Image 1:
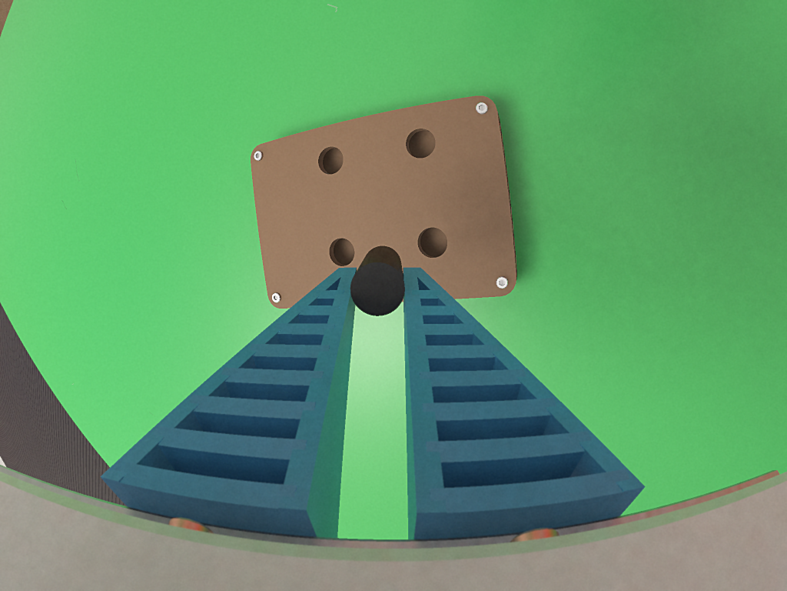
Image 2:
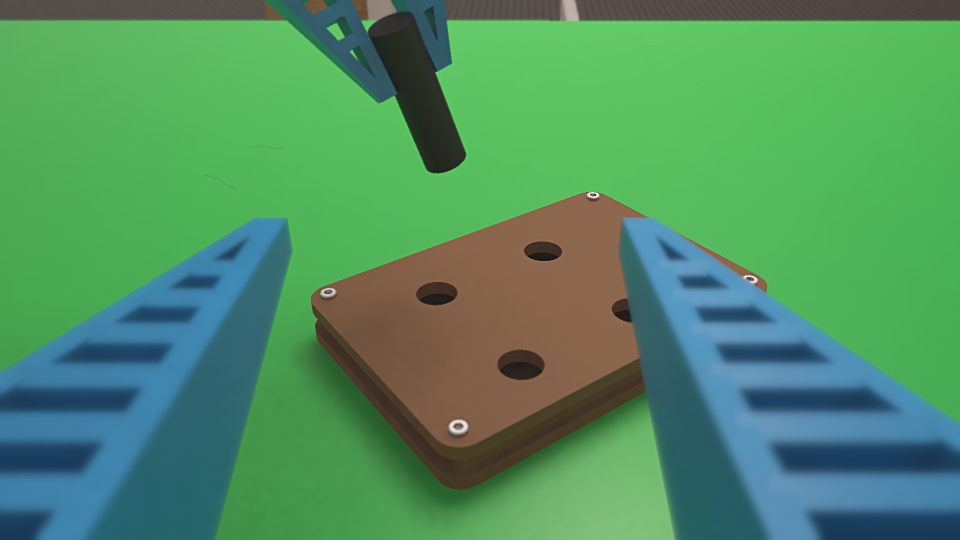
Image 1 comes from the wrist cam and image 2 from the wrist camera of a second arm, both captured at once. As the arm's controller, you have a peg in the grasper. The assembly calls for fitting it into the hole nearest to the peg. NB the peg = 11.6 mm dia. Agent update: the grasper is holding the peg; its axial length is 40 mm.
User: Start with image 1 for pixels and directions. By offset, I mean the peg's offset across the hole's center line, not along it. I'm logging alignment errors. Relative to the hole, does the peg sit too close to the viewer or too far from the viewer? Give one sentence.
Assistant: It sits too far from the viewer.
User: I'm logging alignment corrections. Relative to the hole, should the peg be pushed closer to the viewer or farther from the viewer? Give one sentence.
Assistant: It should be pushed closer to the viewer.
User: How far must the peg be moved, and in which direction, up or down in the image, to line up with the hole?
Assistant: 1.9 mm up
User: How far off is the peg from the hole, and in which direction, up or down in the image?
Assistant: 1.9 mm down
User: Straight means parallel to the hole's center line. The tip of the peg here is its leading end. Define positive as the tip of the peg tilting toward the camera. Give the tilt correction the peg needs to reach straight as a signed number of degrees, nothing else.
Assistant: 18
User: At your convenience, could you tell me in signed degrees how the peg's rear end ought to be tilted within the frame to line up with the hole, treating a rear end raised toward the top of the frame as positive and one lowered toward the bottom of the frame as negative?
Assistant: +6°
